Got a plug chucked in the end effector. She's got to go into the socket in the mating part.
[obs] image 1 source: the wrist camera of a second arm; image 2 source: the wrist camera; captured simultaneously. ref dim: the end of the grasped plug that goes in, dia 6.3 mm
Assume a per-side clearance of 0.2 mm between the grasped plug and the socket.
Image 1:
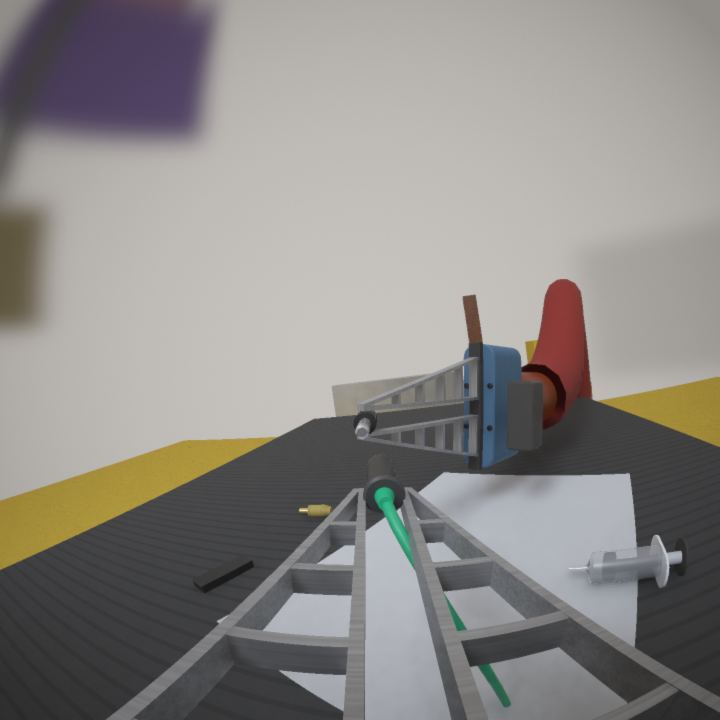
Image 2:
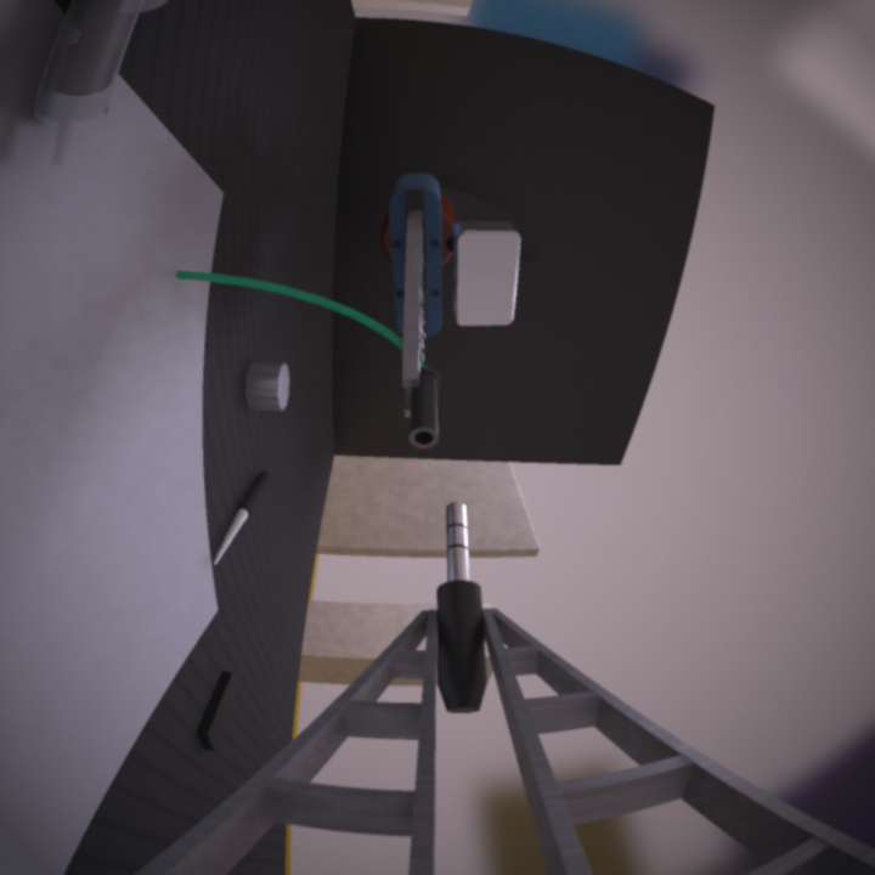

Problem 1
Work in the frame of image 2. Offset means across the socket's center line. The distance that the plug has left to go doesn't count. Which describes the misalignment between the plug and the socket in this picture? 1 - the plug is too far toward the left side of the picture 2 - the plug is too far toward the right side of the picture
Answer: 2

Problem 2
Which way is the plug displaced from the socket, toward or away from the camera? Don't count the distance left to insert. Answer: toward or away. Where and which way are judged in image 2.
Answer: away

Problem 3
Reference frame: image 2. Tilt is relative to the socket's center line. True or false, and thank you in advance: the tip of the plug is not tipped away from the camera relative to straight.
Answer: False

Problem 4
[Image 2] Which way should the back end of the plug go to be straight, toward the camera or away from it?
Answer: Away from the camera, by 2°.

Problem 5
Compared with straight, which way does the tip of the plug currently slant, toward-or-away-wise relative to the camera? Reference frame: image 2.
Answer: Away from the camera
